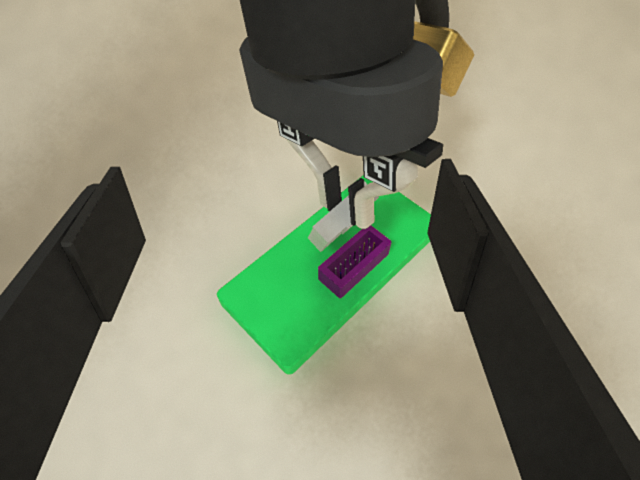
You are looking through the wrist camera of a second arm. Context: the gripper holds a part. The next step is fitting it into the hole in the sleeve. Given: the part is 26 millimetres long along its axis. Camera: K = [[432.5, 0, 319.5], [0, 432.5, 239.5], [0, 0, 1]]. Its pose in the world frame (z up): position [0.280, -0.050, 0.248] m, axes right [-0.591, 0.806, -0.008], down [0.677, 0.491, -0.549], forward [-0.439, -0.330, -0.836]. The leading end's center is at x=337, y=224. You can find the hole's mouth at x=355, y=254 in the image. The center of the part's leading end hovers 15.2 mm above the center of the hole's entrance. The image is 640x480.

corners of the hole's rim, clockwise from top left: x=326, y=267, x=369, y=230, x=383, y=241, x=340, y=279
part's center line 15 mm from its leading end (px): x=342, y=217
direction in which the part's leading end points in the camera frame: [-0.15, 0.23, 0.96]
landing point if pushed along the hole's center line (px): x=336, y=239
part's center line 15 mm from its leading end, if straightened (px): x=337, y=209

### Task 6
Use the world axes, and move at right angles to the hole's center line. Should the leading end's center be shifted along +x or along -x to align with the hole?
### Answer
+x

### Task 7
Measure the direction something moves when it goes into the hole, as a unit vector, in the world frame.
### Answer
[0.00, 0.00, -1.00]

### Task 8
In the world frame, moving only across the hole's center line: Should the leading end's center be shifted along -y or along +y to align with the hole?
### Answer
+y

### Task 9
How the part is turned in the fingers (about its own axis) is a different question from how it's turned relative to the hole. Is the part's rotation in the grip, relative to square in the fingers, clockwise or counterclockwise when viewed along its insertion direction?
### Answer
Clockwise

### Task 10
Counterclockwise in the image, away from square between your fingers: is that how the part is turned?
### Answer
No

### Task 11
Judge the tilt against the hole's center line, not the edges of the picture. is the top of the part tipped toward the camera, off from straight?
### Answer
yes

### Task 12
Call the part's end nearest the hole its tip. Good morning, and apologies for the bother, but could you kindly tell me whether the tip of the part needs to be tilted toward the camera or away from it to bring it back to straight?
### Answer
Toward

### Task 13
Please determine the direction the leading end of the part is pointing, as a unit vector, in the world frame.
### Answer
[-0.17, -0.33, -0.93]

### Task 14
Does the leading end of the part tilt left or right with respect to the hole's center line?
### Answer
left

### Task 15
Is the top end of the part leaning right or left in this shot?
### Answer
Right.

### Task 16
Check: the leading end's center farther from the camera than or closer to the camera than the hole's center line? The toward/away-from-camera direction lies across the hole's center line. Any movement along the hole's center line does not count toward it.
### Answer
farther

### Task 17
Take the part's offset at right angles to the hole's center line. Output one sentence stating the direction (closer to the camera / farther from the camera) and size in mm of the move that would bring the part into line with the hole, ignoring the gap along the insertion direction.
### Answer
Move it 9.5 mm closer to the camera.
